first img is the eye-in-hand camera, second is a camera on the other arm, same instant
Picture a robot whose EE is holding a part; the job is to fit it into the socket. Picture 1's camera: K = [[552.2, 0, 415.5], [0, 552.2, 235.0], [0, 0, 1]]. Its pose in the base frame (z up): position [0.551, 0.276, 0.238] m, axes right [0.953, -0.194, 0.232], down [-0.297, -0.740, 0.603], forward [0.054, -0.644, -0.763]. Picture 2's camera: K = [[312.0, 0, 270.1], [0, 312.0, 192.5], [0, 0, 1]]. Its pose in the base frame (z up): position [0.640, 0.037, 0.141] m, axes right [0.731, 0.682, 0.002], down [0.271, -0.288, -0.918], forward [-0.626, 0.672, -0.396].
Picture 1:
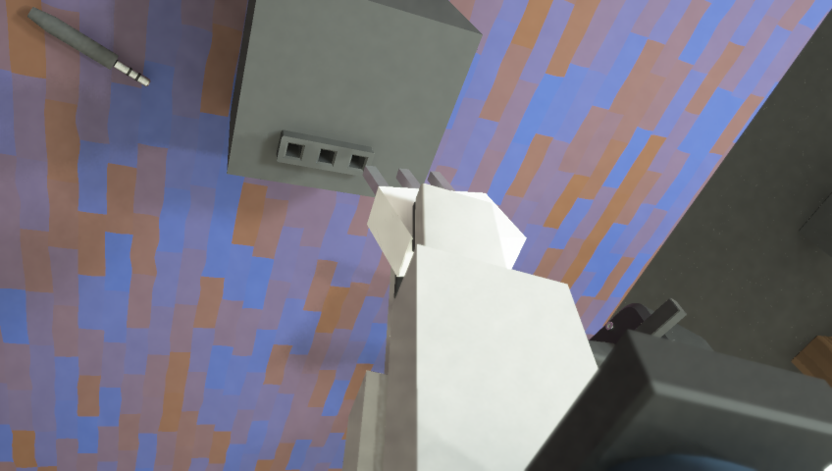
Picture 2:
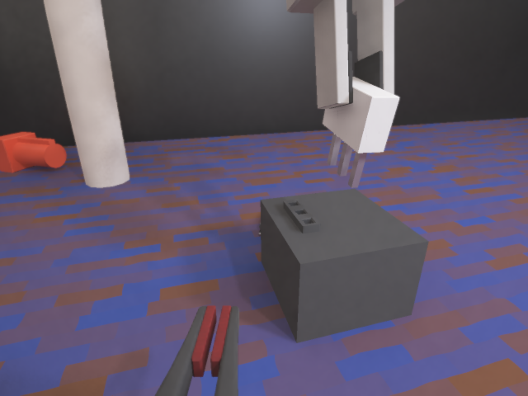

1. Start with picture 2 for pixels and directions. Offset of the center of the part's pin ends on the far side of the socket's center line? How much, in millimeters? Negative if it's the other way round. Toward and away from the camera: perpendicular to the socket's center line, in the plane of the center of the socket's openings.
-10.7
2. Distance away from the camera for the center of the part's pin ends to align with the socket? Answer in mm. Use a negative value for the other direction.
+10.7
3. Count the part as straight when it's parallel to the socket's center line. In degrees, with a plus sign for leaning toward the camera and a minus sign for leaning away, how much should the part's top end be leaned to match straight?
-7°
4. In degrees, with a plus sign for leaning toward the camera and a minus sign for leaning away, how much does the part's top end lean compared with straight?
+7°
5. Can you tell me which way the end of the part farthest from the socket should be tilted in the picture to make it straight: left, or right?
Left
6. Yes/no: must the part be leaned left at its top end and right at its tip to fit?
yes
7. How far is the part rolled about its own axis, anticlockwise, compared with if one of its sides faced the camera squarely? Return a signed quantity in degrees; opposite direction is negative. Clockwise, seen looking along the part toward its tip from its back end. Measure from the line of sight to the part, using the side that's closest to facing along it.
+33
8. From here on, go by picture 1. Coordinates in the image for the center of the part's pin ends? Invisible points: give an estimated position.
[402, 173]
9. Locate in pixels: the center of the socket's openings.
[326, 157]
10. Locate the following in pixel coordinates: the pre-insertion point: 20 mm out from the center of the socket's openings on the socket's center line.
[332, 186]
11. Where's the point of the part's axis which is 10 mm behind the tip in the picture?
[414, 189]
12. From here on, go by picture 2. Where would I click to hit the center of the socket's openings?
[300, 211]
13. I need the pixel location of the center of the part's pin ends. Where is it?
[341, 174]
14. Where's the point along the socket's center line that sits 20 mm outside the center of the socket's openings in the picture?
[302, 180]
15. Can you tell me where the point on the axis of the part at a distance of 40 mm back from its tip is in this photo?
[359, 97]
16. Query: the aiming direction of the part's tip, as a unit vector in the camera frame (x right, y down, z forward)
[-0.09, 0.85, 0.52]
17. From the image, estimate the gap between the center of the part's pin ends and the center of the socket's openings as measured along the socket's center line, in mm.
29.0 mm
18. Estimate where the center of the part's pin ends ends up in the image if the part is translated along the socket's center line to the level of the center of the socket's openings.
[336, 222]
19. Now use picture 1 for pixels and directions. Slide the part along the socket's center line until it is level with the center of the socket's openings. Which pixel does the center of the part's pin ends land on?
[385, 133]
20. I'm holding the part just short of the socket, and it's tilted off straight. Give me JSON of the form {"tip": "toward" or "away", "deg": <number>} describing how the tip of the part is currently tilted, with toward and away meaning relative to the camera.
{"tip": "toward", "deg": 3}
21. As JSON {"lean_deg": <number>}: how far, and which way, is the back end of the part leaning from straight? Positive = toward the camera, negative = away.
{"lean_deg": -3}
